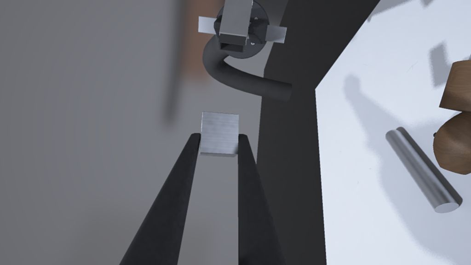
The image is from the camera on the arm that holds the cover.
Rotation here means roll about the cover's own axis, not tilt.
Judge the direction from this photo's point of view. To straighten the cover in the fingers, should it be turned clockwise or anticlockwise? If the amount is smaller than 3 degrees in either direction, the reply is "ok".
Anticlockwise
